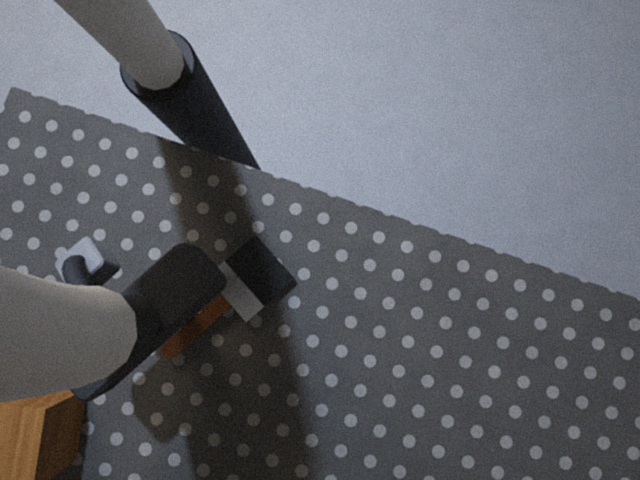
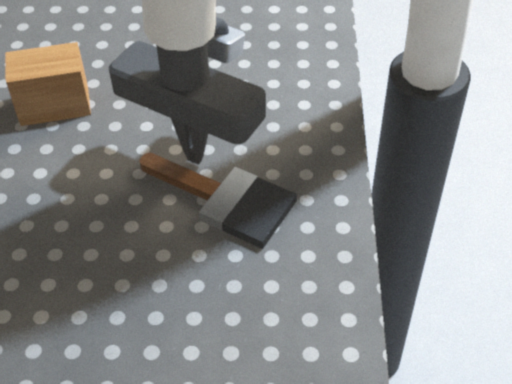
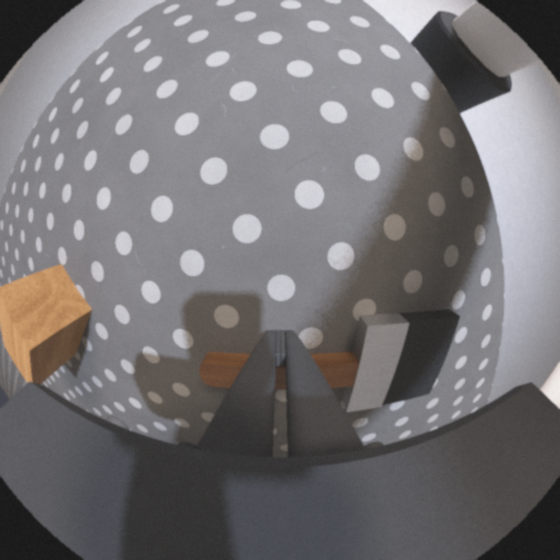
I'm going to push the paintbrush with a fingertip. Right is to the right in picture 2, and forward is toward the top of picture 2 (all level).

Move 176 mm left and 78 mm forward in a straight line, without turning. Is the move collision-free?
No.
